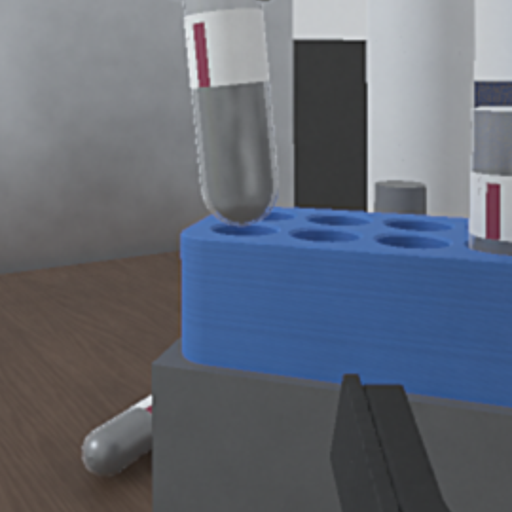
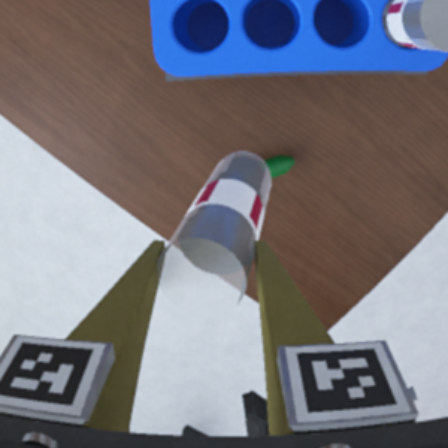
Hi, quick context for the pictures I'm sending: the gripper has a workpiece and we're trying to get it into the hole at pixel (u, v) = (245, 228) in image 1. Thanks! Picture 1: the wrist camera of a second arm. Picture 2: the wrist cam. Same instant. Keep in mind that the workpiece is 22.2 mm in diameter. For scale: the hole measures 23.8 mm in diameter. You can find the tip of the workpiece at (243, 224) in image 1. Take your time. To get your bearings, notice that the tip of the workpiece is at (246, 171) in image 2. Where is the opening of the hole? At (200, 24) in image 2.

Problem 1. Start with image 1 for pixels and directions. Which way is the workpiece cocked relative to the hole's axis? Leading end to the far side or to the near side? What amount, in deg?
1° to the near side
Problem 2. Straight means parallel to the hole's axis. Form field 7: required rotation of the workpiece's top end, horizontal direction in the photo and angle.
Right, 5°
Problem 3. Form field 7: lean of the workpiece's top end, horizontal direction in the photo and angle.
Left, 5°
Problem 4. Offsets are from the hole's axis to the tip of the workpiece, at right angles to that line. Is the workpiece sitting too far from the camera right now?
No
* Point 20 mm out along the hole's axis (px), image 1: (244, 174)
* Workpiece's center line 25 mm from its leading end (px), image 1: (235, 138)
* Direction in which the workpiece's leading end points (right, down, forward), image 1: [0.10, 0.99, 0.03]
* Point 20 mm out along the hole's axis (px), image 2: (192, 23)
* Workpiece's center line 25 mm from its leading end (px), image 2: (236, 194)
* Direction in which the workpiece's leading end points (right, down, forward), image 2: [0.17, -0.34, 0.92]
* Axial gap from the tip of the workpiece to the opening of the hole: 14 mm
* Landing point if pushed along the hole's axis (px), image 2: (247, 162)
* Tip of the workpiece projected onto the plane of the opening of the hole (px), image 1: (243, 272)
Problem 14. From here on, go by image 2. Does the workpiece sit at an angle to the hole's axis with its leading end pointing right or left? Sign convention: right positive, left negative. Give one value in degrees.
+5
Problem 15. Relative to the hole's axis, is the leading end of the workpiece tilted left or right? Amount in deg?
5° right
